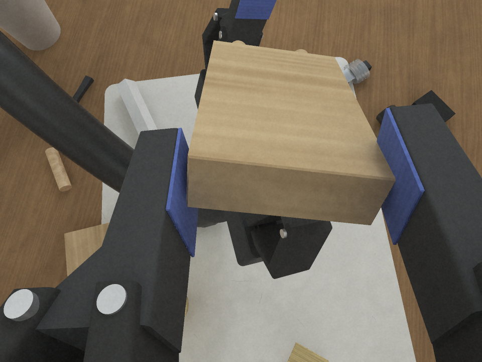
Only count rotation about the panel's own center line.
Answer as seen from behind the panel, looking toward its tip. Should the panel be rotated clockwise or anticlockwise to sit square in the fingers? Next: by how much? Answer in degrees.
14° anticlockwise
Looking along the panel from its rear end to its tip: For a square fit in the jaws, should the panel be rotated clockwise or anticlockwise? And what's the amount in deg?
14° anticlockwise
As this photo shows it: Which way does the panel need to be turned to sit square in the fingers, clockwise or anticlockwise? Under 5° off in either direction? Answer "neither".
anticlockwise
